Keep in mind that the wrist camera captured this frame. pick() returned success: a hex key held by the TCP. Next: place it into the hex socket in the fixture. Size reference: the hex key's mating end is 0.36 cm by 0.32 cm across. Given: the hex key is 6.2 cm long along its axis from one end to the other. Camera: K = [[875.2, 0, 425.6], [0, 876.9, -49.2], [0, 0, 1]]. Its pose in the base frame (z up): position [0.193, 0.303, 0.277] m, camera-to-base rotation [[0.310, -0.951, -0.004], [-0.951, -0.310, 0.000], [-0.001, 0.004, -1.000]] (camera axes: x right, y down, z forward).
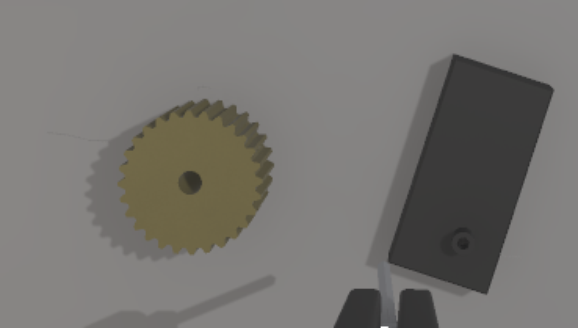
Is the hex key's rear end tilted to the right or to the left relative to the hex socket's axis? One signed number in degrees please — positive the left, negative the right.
-4
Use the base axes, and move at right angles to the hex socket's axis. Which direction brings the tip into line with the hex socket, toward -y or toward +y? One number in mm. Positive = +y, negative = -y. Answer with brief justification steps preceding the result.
Move to the right ≈ 22.5 mm, along [0.31, -0.95, 0.00]
Move further from the camera ≈ 4.0 mm, along [-0.95, -0.31, 0.00]
y: 22.5 × -0.95 + 4.0 × -0.31 = -22.6 mm
Answer: -22.6
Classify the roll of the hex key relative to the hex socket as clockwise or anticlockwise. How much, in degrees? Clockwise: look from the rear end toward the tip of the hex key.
Unclear from this view: somewhere between 1° clockwise and 29° anticlockwise. A closer look or another angle would help.
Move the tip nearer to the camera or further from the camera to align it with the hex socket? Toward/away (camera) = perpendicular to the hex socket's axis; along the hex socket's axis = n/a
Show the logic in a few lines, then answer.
Tip at (383, 267), hex socket at (463, 243)
Gap along the axis ≈ 30.9 mm
Pushed straight in, it lands at (388, 229)
Its miss has a component of 13.3 px nearer to the camera
Scale that way ≈ 3.33 px/mm
Offset = 13.3 / 3.33 = 4.0 mm
Answer: further
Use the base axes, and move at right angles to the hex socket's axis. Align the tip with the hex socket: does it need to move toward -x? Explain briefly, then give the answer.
Move to the right ≈ 22.5 mm, along [0.31, -0.95, 0.00]
Move further from the camera ≈ 4.0 mm, along [-0.95, -0.31, 0.00]
x: 22.5 × 0.31 + 4.0 × -0.95 = 3.2 mm
Answer: no
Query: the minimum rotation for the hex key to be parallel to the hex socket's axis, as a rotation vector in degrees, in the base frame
[-1, -9, 0]
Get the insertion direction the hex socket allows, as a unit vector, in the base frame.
[0.00, 0.00, -1.00]
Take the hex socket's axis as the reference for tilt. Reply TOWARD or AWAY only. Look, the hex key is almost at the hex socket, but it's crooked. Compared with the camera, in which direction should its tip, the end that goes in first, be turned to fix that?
TOWARD
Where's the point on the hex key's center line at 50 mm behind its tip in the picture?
(388, 320)
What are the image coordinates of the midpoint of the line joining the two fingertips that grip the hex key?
(390, 322)
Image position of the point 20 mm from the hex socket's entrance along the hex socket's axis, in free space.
(466, 267)
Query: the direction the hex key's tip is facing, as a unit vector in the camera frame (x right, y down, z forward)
[-0.07, 0.13, 0.99]
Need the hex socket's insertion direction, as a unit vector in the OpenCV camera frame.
[0.00, 0.00, 1.00]
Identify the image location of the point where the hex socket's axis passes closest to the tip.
(468, 282)
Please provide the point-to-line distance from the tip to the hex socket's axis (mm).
22.8 mm
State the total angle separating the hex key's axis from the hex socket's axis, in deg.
9°
